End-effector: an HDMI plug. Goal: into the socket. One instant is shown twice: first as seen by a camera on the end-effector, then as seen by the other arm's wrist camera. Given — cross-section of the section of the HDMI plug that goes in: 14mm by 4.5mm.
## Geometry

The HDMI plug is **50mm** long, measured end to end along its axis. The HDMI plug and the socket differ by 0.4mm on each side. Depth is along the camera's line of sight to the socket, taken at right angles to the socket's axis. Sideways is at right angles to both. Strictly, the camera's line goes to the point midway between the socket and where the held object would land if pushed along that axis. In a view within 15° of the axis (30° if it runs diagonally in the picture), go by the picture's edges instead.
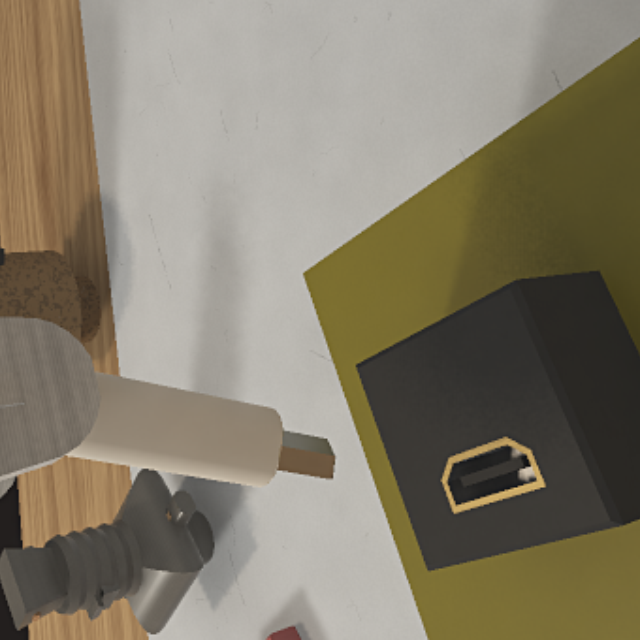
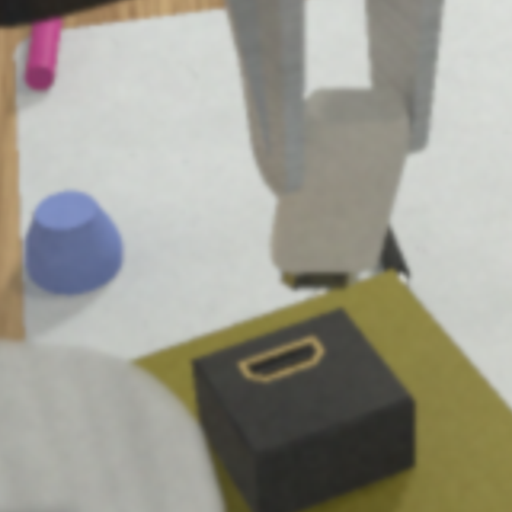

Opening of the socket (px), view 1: [487, 473]
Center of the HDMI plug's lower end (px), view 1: [303, 454]
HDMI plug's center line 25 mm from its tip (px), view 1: [120, 420]
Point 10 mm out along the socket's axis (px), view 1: [435, 488]
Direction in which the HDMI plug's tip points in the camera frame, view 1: [0.87, 0.27, 0.40]
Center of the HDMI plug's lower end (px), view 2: [317, 280]
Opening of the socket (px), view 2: [283, 361]
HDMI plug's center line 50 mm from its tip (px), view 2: [355, 106]
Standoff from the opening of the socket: 25.2 mm
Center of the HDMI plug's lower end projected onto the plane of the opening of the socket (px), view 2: [322, 379]
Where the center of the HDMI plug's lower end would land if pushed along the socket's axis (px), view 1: [441, 422]
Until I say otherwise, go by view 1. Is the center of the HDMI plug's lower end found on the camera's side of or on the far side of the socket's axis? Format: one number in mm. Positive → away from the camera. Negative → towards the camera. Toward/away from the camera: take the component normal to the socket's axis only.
5.0
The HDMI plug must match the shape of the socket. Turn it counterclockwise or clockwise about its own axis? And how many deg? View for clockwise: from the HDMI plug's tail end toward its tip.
Counterclockwise, 20°
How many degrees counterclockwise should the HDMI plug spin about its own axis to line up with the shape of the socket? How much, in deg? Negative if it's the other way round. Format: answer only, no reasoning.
20
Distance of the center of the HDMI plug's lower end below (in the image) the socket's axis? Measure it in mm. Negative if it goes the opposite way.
-7.9
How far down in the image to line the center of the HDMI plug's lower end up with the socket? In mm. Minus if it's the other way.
7.9
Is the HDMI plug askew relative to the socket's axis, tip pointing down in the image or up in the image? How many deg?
Down, 19°
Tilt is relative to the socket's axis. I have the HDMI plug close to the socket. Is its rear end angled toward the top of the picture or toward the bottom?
Top
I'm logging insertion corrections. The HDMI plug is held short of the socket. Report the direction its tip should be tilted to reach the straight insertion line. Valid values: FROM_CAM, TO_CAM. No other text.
FROM_CAM
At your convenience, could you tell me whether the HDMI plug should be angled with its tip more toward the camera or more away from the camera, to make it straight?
Away
